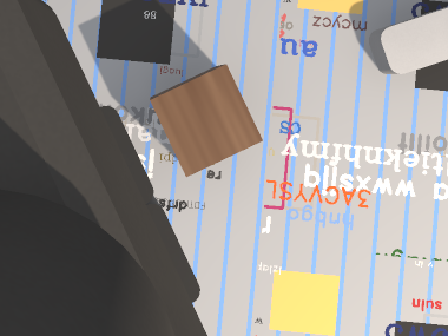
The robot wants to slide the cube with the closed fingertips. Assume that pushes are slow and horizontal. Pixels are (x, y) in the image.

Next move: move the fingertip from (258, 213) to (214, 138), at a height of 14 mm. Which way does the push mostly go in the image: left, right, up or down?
up

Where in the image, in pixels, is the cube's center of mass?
(202, 117)

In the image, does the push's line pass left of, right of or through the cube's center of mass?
Through it

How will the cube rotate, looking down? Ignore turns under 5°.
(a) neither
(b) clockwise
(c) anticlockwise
a
